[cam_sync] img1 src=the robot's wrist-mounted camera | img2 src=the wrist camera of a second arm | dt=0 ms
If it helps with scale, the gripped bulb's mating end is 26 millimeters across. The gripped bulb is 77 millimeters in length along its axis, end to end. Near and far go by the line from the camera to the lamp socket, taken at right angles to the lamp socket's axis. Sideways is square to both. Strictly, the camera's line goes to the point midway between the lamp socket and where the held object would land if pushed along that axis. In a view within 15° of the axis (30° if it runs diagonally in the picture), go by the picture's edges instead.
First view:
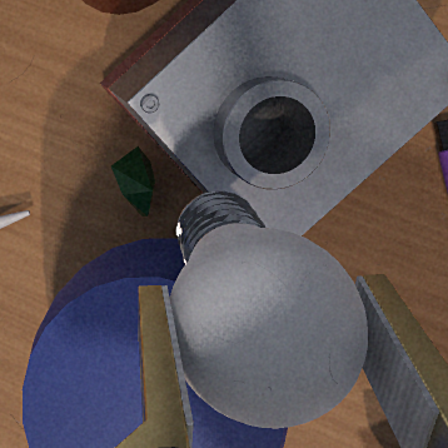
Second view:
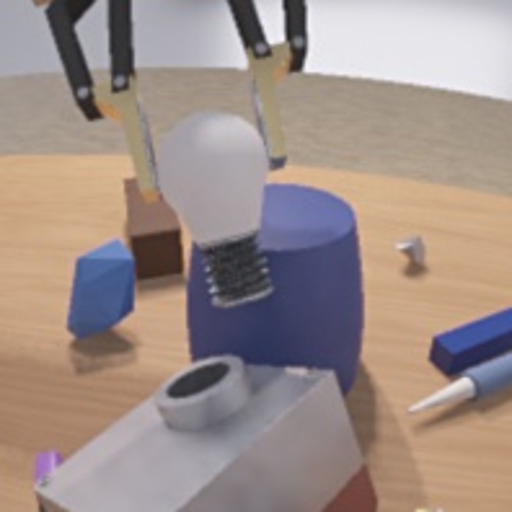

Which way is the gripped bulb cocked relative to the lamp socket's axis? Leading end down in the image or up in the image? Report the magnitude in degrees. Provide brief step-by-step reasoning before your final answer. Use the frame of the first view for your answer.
Leading end at (216, 227)
50 mm back along its center line: (258, 314)
If it were straight, that would be at (280, 294)
The difference has a component of 19.8 px down in the image
At about 3.91 px/mm, that's 19.8 / 3.91 = 5.1 mm
Its rear end leans asin(5.1 / 50) = 6° that way, so its leading end points up in the image
So: up, 6 degrees

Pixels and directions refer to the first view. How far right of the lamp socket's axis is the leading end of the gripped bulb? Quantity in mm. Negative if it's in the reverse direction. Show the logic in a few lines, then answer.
Leading end at (216, 227), lamp socket at (277, 135)
Gap along the axis ≈ 17.2 mm
Pushed straight in, it lands at (200, 210)
Its miss has a component of 73.4 px left
Scale that way ≈ 2.88 px/mm
Offset = 73.4 / 2.88 = 25.5 mm
So: -25.5

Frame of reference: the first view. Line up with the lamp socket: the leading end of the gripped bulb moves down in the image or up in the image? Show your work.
Leading end at (216, 227), lamp socket at (277, 135)
Gap along the axis ≈ 17.2 mm
Pushed straight in, it lands at (200, 210)
Its miss has a component of 73.4 px down in the image
Scale that way ≈ 2.89 px/mm
Offset = 73.4 / 2.89 = 25.4 mm
So: up
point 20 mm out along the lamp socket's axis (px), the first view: (303, 147)
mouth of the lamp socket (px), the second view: (197, 379)
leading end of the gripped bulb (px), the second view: (243, 297)
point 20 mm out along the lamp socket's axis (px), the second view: (177, 333)
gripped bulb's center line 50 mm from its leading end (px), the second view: (214, 177)
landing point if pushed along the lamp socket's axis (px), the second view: (257, 335)
